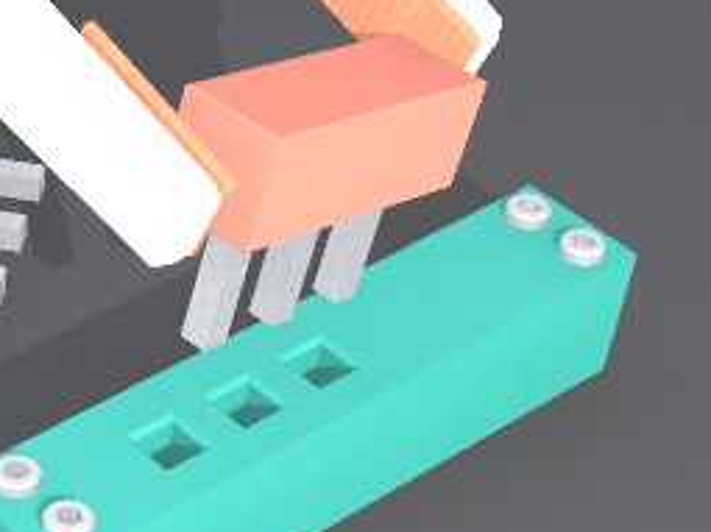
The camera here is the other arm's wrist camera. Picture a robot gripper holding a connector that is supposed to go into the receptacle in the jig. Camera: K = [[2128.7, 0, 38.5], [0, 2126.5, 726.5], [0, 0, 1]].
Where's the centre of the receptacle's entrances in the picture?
(246, 400)
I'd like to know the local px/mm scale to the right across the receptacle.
8.5
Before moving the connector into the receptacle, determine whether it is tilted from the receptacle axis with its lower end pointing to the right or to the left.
Left
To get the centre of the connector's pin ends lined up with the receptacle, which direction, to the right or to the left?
Left
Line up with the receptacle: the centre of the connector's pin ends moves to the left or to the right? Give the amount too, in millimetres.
Left, 1 mm
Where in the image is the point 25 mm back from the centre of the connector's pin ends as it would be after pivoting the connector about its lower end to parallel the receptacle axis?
(296, 127)
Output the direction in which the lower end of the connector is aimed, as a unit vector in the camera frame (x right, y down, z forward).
[-0.20, 0.75, 0.63]
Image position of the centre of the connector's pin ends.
(269, 315)
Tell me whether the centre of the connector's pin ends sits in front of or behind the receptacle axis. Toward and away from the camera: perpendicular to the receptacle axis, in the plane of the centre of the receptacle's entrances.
Behind
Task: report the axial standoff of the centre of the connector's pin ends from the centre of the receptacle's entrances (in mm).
11 mm
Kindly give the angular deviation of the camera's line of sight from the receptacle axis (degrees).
49.9°
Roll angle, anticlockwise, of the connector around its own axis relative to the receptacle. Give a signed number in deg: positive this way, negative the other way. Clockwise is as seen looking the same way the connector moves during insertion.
5.4
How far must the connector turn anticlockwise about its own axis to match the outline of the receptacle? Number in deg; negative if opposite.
-5.4
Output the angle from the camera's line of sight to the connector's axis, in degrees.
62.8°
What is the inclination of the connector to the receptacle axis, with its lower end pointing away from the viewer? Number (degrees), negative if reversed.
-10.2
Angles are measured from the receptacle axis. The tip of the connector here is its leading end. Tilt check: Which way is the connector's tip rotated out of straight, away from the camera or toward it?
The tip is rotated 10.2° toward the camera.
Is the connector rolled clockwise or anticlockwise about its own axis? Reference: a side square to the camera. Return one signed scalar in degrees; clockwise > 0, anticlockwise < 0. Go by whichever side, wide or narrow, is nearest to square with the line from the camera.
31.9
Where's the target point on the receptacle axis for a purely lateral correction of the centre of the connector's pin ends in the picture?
(256, 328)
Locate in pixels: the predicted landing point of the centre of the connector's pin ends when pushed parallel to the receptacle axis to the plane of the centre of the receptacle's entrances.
(260, 386)
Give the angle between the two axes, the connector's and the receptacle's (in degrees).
13.3°
